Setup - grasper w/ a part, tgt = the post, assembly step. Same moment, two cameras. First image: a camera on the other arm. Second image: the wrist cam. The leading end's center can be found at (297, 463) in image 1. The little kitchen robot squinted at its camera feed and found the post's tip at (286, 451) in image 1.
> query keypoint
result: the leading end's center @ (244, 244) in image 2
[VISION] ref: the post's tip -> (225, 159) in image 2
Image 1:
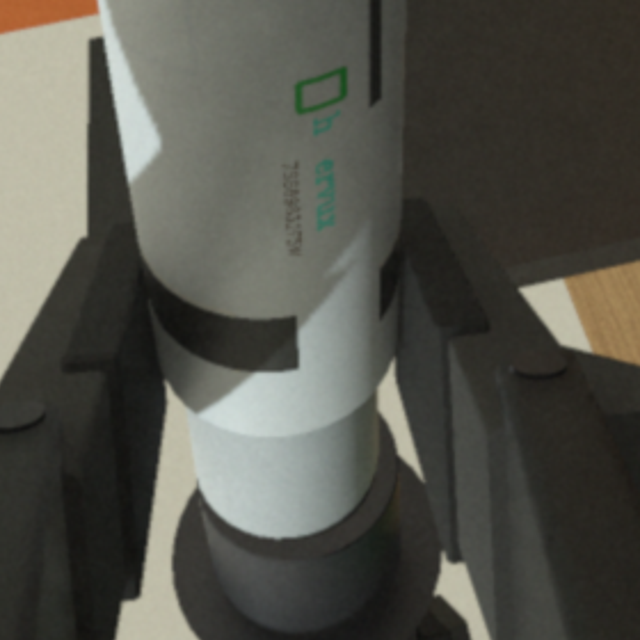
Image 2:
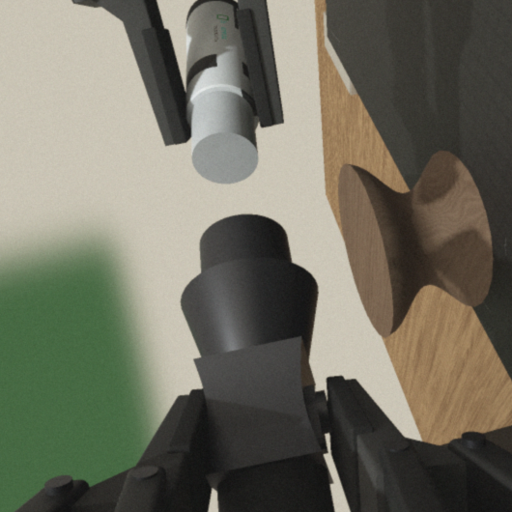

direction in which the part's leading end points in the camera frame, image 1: [-0.03, -0.78, -0.62]
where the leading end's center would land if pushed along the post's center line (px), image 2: (240, 189)
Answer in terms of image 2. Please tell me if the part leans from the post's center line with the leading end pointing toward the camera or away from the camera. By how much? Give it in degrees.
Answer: 0°
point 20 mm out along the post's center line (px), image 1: (292, 531)
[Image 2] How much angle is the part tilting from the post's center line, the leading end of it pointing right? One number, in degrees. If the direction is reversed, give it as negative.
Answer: -2
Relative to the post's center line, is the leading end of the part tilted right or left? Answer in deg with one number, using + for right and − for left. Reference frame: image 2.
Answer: -2
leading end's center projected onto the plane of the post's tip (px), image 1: (290, 351)
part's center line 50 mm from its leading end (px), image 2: (259, 368)
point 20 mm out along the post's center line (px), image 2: (227, 198)
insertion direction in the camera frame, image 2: [-0.13, -0.81, 0.56]
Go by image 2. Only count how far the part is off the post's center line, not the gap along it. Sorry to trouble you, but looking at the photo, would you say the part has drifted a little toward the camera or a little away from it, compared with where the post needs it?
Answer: away
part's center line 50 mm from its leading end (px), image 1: (315, 615)
